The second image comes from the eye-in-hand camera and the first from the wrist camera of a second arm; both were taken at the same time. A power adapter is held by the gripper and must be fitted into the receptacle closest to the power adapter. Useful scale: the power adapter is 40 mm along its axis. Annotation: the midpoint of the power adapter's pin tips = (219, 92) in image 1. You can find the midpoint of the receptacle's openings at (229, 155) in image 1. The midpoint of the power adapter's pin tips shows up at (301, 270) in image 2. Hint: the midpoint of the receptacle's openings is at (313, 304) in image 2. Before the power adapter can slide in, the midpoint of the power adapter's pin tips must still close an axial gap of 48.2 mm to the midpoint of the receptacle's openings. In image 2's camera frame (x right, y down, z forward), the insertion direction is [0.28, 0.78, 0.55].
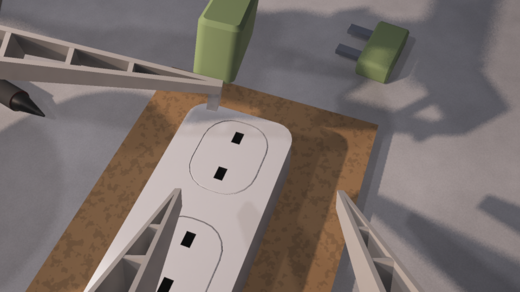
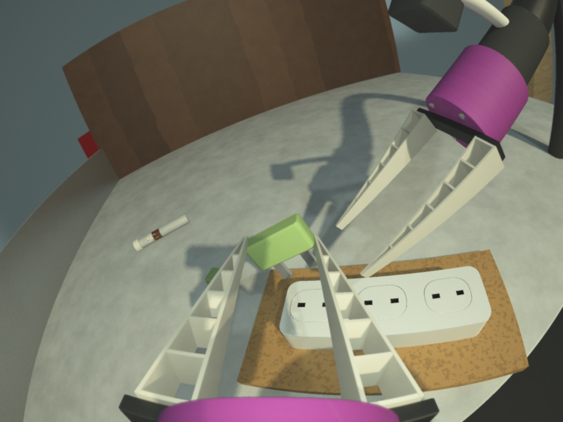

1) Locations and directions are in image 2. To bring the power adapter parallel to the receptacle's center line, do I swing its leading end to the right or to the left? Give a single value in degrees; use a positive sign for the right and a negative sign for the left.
-15
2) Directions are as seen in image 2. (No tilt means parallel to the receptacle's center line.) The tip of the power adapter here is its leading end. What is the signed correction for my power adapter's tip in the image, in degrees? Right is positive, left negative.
-15°
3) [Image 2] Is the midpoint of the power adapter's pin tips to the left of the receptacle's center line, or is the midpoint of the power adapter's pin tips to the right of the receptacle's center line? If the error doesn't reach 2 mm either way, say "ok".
ok
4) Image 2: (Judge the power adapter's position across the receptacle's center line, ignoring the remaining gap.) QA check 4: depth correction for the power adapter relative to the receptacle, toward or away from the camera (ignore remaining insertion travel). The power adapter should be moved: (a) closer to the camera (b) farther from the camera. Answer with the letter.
b
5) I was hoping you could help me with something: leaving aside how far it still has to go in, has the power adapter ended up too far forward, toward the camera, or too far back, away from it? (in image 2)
forward
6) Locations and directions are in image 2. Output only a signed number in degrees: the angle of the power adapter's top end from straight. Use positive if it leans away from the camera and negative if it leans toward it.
12
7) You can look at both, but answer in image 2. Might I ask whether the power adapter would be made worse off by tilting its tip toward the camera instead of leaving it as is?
Yes
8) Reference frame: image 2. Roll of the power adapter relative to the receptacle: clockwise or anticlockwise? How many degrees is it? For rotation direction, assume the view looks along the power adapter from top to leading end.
10° anticlockwise
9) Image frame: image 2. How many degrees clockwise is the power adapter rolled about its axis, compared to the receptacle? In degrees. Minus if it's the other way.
-10
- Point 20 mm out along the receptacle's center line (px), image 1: (226, 131)
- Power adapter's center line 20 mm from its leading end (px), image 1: (225, 48)
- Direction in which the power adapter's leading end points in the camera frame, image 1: [-0.18, 0.75, 0.64]
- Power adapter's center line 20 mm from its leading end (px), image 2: (286, 252)
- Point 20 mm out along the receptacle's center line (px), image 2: (308, 291)
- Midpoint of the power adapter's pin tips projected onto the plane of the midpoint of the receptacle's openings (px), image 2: (314, 305)
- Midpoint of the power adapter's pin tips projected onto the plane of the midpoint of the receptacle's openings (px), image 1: (227, 155)
